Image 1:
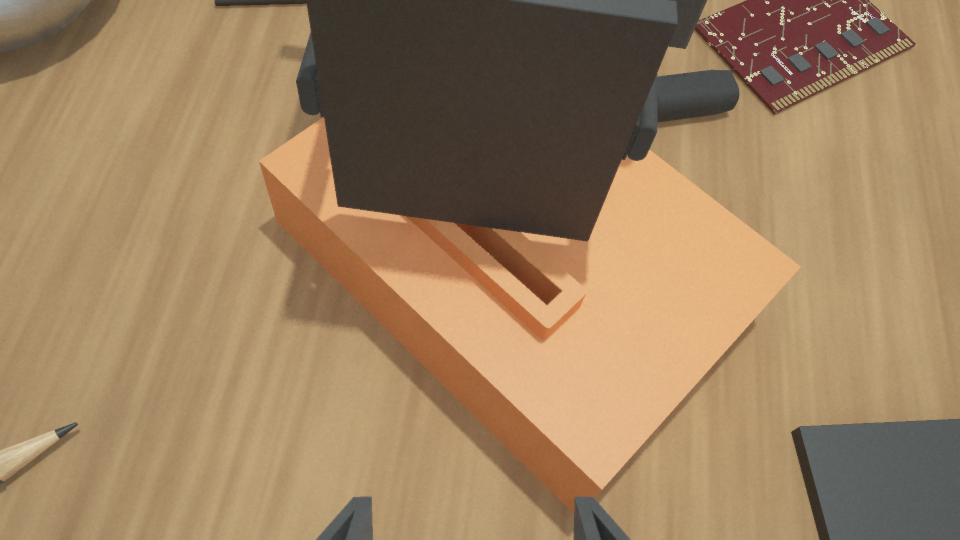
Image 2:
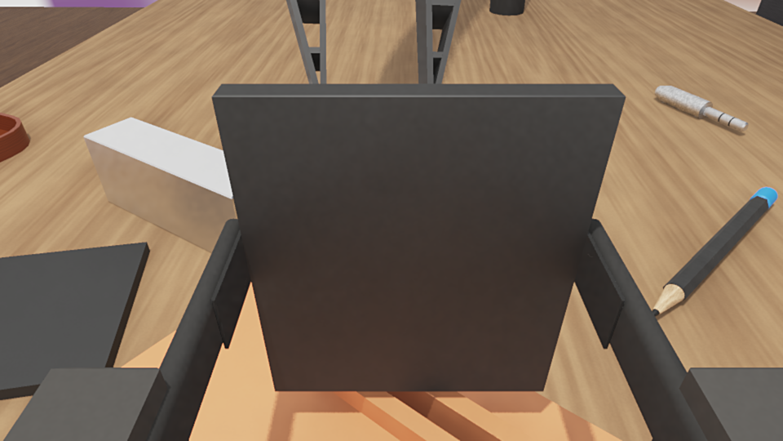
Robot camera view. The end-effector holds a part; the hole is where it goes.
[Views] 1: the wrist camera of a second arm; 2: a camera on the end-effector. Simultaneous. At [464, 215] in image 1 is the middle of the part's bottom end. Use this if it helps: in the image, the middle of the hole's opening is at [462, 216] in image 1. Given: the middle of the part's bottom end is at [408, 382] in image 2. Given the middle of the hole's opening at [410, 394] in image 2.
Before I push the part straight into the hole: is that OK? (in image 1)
No. Roll the part 38 degrees clockwise, as seen from its back end. Shift the part 1 mm farther from the camera. Then push it straight in.
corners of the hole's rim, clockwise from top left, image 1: [370, 148], [386, 136], [562, 290], [546, 304]
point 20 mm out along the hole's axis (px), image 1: [467, 172]
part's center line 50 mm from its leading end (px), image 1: [479, 84]
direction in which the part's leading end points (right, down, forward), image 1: [-0.07, 0.47, 0.88]
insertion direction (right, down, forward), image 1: [-0.07, 0.47, 0.88]
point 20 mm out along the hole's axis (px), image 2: [412, 339]
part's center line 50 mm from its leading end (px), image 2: [414, 216]
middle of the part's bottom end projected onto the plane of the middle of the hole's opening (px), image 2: [408, 389]
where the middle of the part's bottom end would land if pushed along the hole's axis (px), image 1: [463, 221]

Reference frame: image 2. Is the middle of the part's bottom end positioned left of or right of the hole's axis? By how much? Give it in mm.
left, 1 mm
